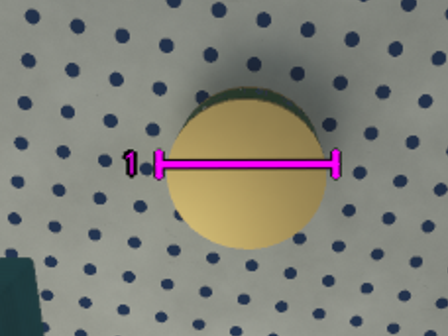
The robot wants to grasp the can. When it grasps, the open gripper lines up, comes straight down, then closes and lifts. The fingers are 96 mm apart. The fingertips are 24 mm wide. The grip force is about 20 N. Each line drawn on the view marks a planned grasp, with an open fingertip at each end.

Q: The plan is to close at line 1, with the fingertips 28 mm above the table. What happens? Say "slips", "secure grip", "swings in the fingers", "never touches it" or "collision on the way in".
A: secure grip
